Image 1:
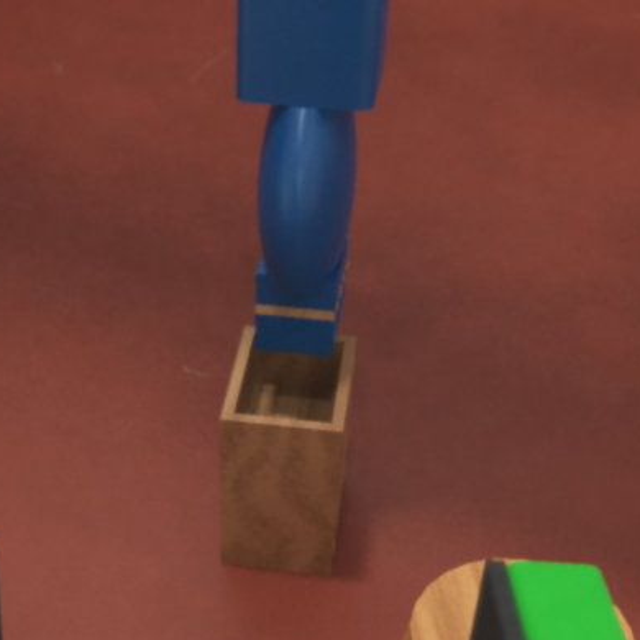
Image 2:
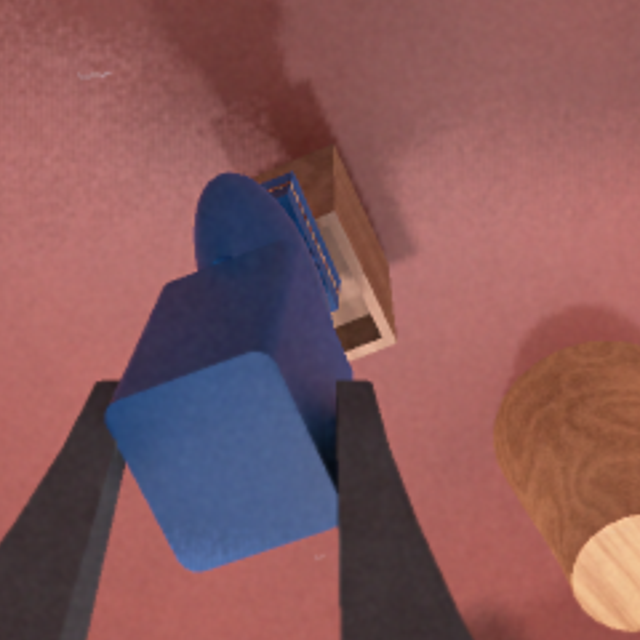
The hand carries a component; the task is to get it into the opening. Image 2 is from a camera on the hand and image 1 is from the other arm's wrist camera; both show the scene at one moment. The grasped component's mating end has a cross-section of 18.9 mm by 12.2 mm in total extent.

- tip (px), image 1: (300, 326)
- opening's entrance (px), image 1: (291, 376)
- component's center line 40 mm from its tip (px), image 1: (313, 69)
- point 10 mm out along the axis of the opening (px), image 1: (293, 321)
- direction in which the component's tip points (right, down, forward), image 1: [-0.03, 0.77, 0.64]
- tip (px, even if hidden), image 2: (281, 238)
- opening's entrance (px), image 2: (313, 299)
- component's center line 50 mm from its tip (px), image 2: (247, 374)
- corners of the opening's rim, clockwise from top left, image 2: (242, 260), (328, 225), (382, 338), (298, 370)
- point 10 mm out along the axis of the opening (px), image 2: (313, 329)
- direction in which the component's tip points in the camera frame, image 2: [0.05, -0.38, 0.92]
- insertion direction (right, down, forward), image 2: [0.00, -0.46, 0.89]
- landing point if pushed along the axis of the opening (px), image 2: (281, 235)
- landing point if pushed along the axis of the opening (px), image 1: (300, 332)

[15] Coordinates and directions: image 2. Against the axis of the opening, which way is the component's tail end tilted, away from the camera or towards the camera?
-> towards

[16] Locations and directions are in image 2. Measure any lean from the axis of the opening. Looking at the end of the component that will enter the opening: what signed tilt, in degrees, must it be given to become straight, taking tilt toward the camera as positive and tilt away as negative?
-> 4.9°

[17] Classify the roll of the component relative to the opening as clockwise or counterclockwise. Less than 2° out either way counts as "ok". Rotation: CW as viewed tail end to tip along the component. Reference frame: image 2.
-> ok

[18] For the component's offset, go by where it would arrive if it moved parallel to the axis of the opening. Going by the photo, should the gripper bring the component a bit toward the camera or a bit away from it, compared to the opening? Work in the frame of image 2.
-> A bit away from the camera, 10.9 mm.

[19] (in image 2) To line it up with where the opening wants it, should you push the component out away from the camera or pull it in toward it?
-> Push out

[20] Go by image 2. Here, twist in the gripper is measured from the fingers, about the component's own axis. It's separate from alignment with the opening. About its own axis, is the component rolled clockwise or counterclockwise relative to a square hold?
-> counterclockwise

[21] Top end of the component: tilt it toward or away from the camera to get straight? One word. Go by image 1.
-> toward
